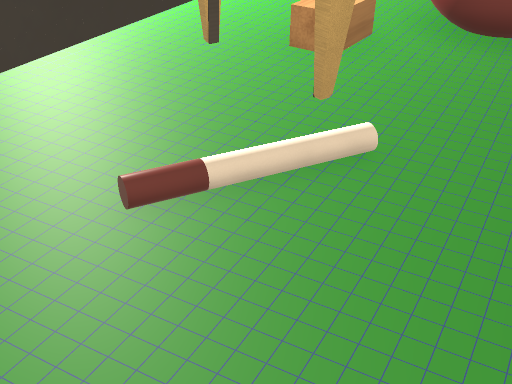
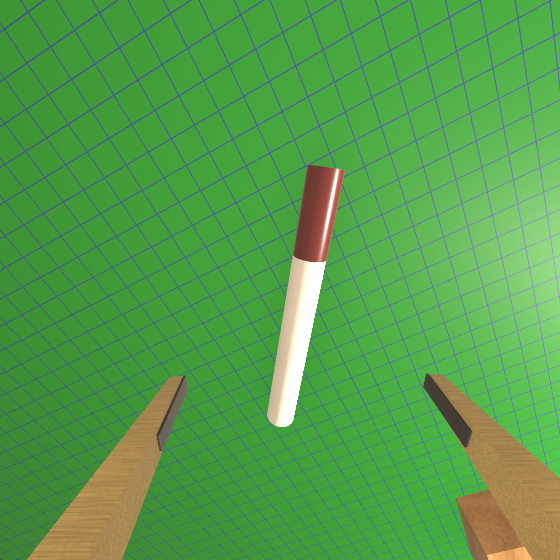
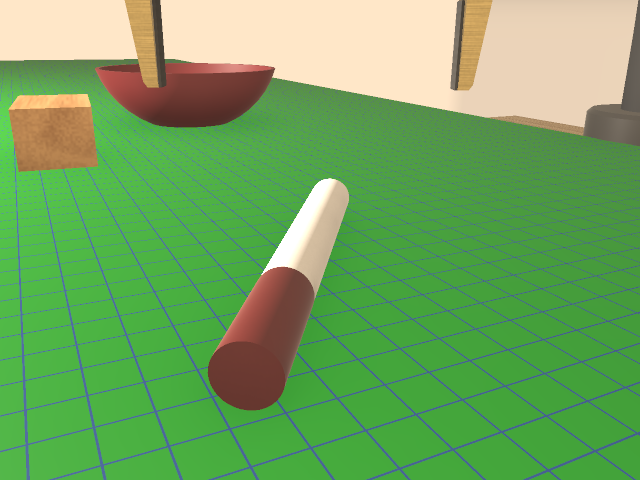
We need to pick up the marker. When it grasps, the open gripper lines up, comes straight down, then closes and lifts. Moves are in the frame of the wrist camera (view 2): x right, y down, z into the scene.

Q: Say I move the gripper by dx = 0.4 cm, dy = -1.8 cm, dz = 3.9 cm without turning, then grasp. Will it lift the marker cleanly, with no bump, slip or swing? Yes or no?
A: No
